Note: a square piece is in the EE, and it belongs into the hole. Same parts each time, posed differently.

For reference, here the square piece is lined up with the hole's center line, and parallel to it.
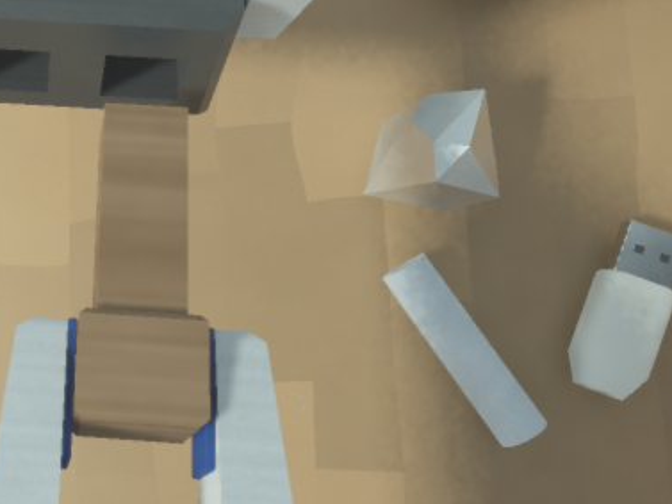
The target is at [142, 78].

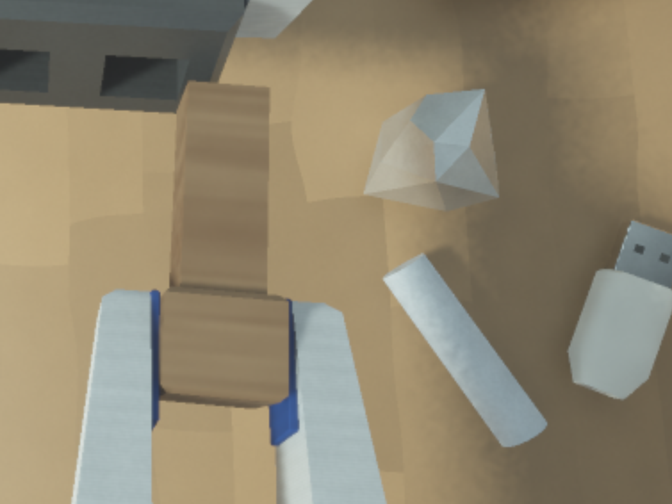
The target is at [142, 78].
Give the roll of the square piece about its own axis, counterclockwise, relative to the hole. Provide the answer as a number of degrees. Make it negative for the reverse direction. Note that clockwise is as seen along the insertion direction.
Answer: 0
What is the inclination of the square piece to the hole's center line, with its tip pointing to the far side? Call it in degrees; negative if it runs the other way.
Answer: -6
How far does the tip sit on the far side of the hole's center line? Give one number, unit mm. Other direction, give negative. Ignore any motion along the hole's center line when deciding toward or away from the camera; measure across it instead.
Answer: 3
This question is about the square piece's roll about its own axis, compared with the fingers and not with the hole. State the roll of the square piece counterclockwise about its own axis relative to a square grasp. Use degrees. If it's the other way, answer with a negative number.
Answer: 0

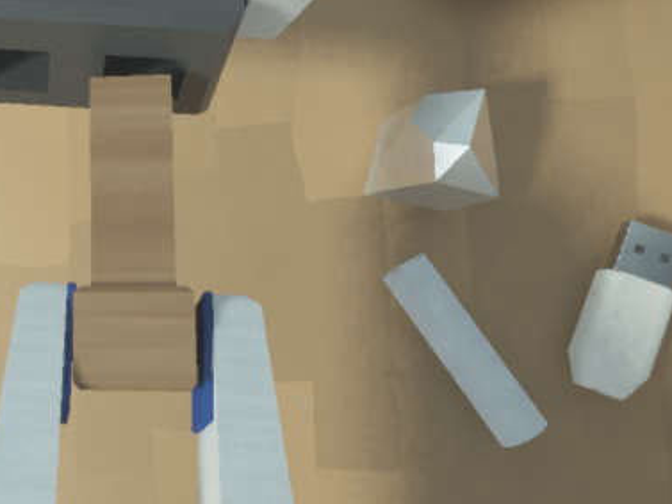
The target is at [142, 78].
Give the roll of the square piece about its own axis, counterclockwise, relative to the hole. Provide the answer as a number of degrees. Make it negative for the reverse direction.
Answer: 7
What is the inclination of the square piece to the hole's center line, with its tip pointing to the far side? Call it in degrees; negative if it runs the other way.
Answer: -11
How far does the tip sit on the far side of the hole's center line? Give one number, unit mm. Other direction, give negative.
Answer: 1
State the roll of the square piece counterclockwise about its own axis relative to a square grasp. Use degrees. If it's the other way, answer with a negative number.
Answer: 7

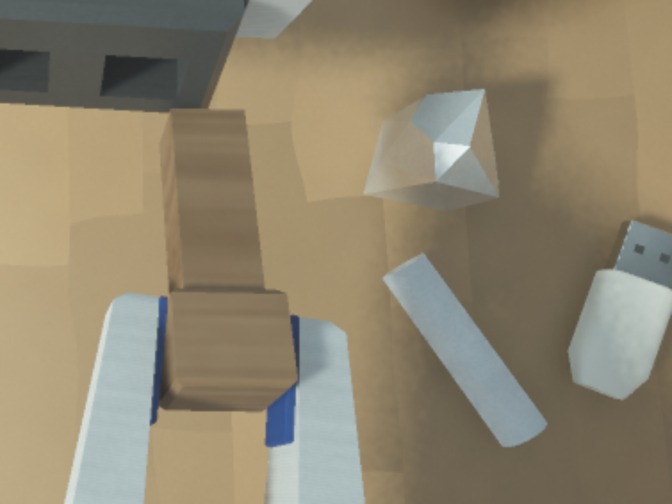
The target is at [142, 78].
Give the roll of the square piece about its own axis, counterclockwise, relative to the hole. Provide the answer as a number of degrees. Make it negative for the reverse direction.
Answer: -2
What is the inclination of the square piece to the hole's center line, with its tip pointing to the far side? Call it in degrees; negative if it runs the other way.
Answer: 3
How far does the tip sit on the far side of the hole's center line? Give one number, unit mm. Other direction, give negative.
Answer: 16
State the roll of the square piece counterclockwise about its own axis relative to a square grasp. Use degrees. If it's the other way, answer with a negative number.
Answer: 0

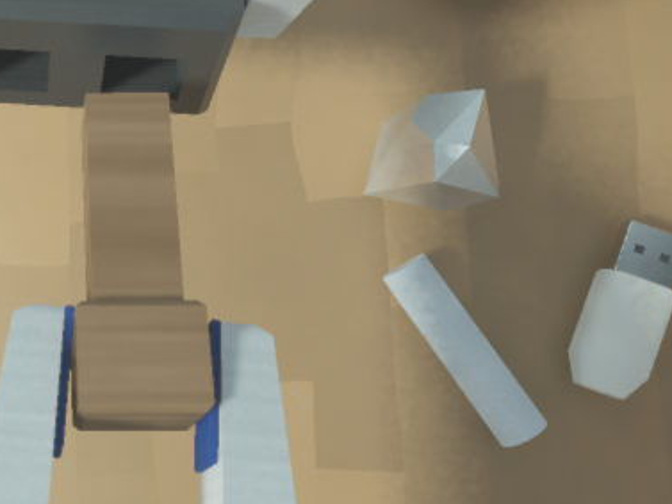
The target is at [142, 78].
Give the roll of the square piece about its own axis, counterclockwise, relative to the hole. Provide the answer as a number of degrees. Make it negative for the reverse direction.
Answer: 0
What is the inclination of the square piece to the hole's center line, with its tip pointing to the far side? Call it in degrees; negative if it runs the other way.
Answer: 0
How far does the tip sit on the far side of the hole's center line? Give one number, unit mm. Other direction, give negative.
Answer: -2
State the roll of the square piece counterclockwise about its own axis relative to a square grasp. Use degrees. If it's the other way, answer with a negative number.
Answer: 0

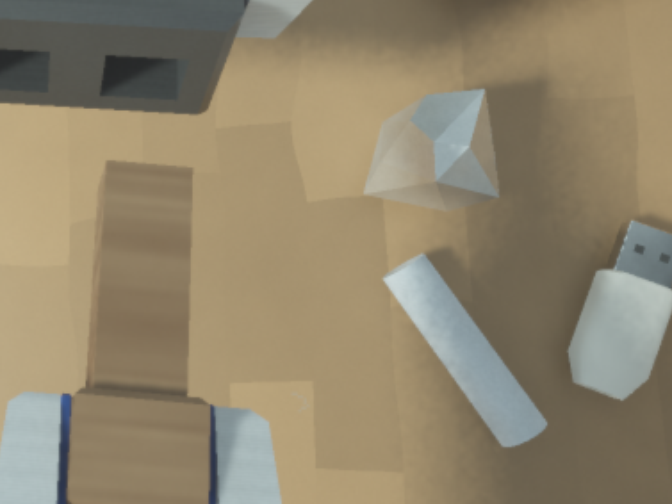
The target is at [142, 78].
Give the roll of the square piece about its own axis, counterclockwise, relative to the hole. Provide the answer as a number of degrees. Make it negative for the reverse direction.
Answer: -2
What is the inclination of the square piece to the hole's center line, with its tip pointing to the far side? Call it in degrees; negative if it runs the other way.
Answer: -3
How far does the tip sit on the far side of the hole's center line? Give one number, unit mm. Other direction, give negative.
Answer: -3
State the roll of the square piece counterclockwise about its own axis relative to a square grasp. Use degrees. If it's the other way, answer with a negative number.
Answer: 0

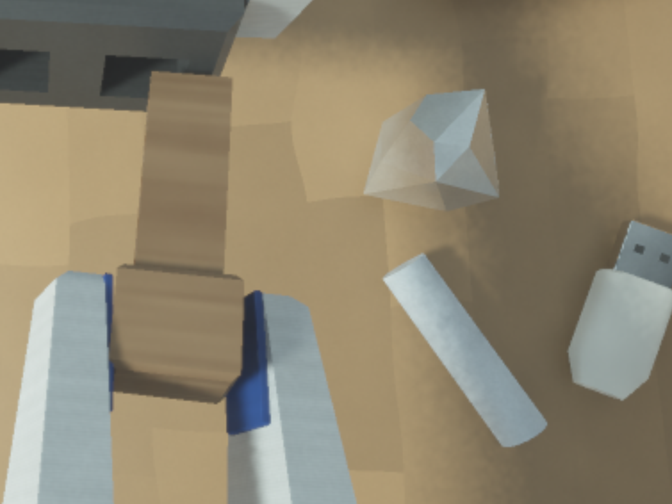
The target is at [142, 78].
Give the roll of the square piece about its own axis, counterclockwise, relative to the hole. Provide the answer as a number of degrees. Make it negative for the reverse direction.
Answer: 3
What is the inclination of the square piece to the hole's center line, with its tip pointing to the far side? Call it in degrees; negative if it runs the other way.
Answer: 1
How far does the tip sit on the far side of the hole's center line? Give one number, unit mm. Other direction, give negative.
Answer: 2
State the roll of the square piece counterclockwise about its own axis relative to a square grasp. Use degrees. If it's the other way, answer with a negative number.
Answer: 18
